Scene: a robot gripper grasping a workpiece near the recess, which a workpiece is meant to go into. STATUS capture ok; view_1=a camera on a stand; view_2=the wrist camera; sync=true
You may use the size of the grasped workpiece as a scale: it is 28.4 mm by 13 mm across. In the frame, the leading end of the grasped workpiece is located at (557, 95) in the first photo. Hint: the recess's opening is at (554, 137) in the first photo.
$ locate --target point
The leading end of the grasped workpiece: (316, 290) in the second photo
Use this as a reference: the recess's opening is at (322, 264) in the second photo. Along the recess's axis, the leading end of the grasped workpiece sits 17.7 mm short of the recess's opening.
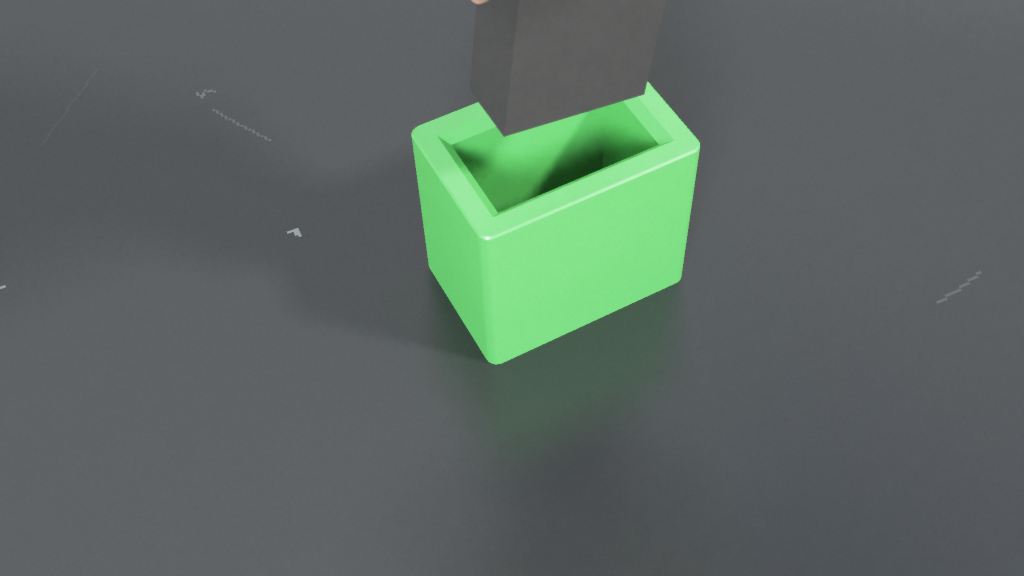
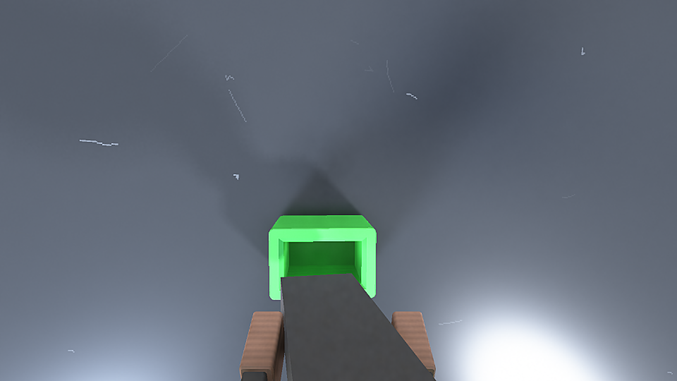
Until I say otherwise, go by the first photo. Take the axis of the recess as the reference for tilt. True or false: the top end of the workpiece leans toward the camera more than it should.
False
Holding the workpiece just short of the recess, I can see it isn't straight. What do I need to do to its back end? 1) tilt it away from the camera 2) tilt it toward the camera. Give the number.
2
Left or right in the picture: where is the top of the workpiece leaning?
Right
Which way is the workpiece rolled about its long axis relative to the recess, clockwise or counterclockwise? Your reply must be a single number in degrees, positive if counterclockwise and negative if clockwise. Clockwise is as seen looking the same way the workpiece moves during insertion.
0
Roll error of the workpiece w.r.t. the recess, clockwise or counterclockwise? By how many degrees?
0°
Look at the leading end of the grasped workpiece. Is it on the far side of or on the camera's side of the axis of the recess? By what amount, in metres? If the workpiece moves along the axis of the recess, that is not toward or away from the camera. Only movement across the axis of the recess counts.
Camera's side, 0.0066 m
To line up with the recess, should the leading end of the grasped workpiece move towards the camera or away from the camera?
Away
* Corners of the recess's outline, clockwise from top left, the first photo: (450, 137), (607, 74), (659, 137), (497, 205)
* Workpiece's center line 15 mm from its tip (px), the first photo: (567, 27)
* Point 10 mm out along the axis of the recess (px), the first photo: (554, 100)
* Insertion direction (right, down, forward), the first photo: [0.02, 0.59, 0.81]
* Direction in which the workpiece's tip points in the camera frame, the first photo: [-0.09, 0.64, 0.76]
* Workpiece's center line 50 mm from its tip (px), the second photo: (340, 350)
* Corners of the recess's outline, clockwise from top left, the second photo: (283, 242), (362, 241), (362, 284), (283, 286)
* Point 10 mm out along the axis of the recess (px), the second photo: (323, 270)
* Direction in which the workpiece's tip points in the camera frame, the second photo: [-0.18, -0.07, 0.98]
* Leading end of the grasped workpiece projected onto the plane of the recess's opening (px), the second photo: (316, 277)
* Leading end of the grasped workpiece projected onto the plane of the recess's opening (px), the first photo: (556, 163)
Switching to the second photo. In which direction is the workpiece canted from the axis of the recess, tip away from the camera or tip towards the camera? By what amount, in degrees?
0°
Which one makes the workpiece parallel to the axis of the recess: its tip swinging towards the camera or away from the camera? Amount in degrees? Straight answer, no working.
0°
